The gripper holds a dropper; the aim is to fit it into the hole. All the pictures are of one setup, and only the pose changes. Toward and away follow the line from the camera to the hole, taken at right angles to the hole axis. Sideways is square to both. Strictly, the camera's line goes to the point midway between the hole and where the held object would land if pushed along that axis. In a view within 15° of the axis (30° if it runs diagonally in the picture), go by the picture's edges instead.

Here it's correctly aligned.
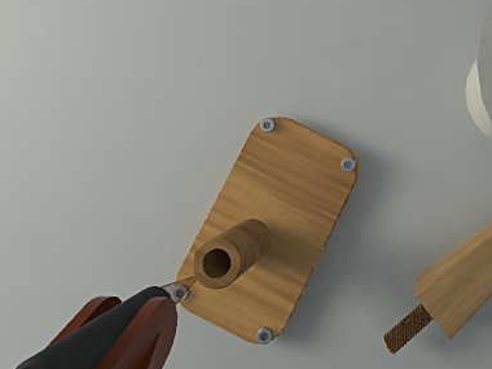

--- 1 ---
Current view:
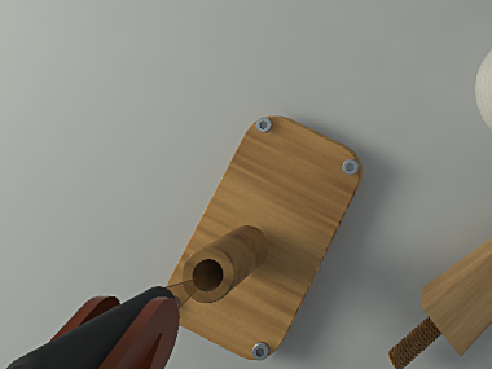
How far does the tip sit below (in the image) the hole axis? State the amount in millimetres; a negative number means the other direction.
0.3

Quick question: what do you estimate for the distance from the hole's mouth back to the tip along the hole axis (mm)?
2.8 mm

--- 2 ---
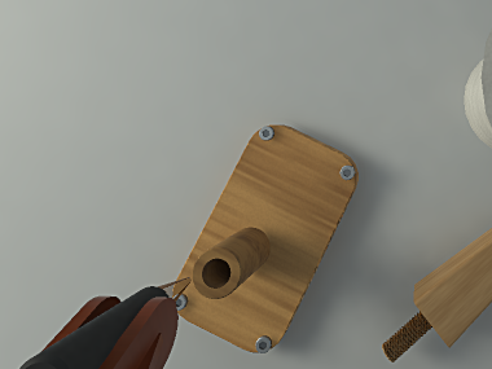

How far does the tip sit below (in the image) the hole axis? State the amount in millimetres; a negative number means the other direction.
-2.9

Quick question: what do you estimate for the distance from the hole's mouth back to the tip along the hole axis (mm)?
16.3 mm

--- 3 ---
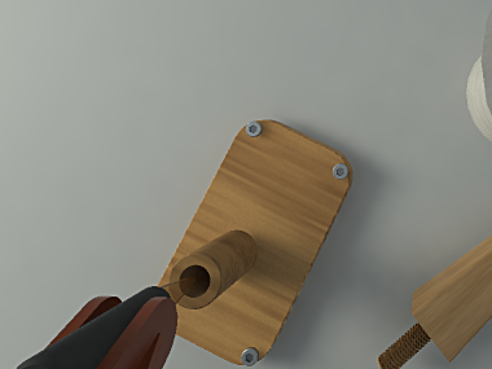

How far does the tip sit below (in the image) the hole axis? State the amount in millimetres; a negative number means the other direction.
-1.3

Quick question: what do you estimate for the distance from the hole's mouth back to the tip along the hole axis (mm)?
2.0 mm

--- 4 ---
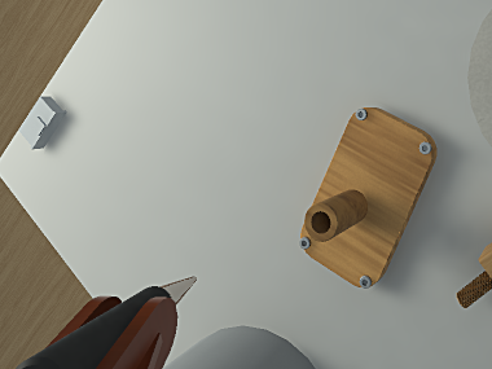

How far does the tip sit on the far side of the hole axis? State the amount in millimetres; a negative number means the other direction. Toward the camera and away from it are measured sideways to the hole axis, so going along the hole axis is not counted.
3.7

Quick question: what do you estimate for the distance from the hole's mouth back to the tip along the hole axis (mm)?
69.7 mm

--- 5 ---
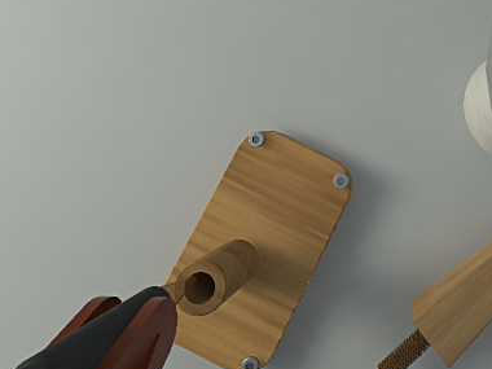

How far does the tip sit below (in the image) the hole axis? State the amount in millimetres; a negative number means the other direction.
-4.2

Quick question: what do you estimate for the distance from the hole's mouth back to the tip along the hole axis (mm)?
5.6 mm

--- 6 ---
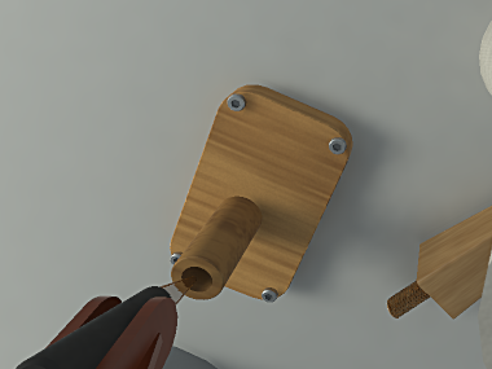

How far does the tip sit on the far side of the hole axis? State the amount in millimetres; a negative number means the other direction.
-1.2

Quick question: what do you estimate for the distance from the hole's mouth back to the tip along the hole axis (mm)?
1.5 mm

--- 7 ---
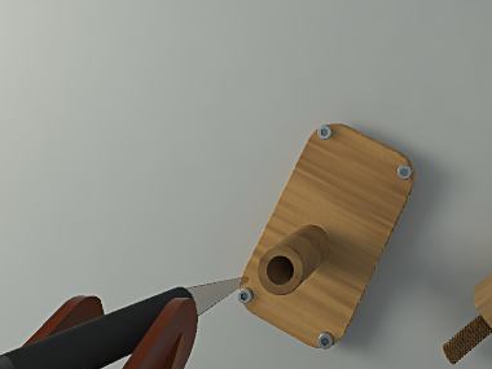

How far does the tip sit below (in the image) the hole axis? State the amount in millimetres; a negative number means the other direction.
-3.9

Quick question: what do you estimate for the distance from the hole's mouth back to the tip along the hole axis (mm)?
21.9 mm
